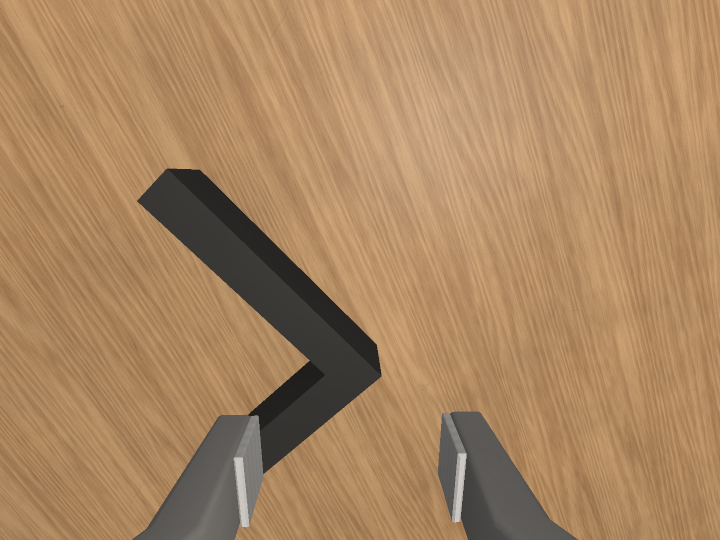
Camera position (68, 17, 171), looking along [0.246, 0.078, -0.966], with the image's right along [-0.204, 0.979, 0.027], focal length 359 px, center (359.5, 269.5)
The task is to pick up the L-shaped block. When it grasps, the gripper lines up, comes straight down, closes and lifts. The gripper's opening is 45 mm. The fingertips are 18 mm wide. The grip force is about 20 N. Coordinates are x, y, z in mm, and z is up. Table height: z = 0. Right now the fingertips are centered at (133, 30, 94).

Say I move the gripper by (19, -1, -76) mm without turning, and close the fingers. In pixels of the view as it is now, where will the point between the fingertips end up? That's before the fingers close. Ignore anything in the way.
(339, 361)

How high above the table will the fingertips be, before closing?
18 mm

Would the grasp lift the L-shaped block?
Yes.

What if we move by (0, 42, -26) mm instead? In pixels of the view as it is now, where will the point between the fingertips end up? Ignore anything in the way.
(475, 407)

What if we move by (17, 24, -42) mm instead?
(403, 410)

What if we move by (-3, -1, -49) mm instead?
(348, 343)

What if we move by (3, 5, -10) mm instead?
(364, 431)
